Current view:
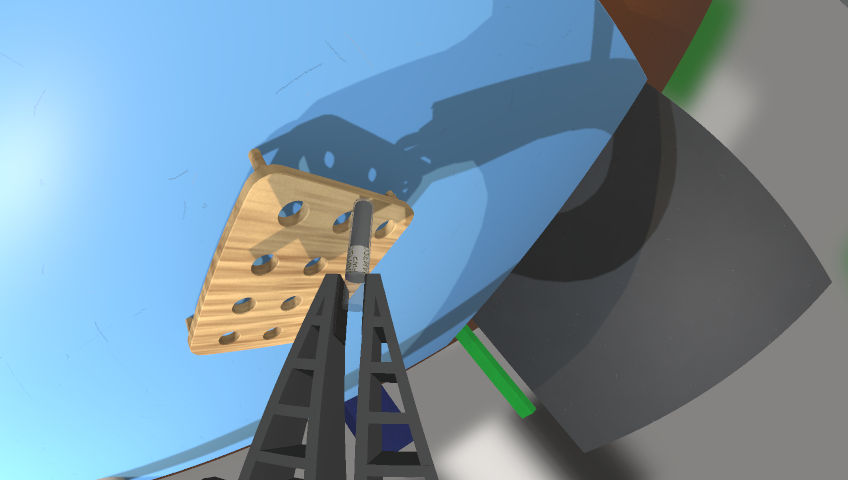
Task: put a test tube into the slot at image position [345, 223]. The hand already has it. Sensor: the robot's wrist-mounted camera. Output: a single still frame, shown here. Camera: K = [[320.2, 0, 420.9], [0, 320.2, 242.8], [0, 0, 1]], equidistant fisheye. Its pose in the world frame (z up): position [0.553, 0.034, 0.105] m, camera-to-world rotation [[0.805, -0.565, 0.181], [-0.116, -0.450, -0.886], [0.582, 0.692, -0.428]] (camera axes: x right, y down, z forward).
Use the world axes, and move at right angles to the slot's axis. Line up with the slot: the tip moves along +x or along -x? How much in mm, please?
-x, 10 mm
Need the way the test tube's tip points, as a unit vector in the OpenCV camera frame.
[-0.02, -0.86, 0.51]
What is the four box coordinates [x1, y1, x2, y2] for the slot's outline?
[333, 212, 358, 233]
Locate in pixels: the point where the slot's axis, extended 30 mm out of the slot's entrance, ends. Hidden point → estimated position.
(381, 272)
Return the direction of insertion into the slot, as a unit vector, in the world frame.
[0.00, 0.00, -1.00]
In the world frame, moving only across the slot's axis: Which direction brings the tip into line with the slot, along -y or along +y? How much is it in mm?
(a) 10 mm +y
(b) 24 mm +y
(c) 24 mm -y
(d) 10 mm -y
d
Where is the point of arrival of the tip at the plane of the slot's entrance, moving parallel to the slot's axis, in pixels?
(358, 197)
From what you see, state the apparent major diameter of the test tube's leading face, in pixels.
18 px
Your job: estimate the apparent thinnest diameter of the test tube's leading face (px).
11 px
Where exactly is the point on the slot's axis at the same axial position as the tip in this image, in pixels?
(350, 229)
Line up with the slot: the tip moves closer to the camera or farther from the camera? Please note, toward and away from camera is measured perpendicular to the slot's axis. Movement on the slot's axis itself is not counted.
farther
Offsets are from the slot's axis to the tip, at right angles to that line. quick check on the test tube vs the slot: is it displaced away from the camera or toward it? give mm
toward the camera, 9 mm
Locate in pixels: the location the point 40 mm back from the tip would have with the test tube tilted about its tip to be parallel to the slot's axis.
(420, 275)
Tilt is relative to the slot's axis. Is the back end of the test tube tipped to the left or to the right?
left
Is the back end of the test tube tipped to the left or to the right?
left
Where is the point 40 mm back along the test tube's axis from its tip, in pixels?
(355, 294)
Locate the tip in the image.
(363, 203)
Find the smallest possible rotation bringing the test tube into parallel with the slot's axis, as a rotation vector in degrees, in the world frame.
[4, 34, 0]
